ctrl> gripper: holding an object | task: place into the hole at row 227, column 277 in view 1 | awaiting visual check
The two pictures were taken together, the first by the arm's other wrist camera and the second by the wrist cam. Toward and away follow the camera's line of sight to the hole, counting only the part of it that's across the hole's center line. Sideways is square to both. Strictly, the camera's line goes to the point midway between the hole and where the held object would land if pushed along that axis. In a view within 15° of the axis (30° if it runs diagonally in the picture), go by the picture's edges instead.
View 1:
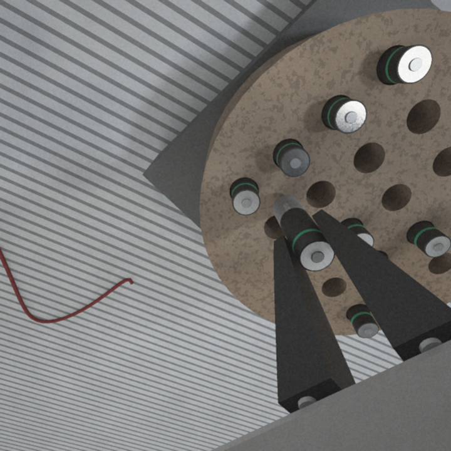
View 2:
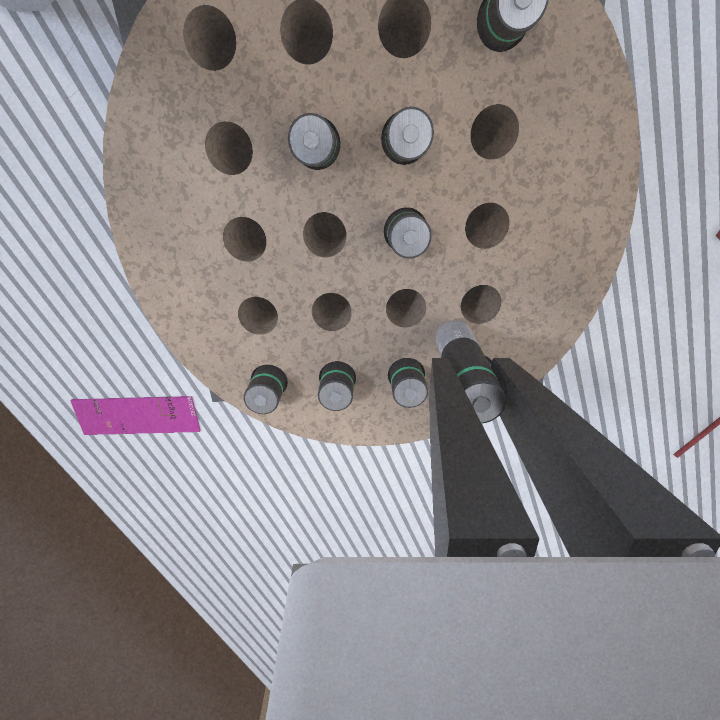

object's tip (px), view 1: (285, 207)
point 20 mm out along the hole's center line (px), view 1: (282, 240)
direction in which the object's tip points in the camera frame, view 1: [-0.05, -0.43, 0.90]
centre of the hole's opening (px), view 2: (481, 304)
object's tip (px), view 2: (453, 336)
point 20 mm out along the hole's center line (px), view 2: (492, 317)
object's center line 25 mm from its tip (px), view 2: (461, 357)
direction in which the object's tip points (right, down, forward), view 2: [0.05, -0.43, 0.90]
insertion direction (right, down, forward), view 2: [0.00, -0.43, 0.90]
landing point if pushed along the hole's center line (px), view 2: (449, 330)
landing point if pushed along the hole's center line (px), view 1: (283, 202)

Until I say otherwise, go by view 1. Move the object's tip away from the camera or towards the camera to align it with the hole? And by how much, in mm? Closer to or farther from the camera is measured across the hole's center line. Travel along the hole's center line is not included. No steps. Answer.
17.5 mm away

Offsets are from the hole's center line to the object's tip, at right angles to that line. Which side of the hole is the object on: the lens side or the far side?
the lens side

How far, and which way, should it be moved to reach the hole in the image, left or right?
10.6 mm left

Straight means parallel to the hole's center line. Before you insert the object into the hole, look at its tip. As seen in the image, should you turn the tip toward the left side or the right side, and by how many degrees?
The right side, 3.0 degrees

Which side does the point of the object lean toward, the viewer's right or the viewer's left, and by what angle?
The viewer's left, 3.0°
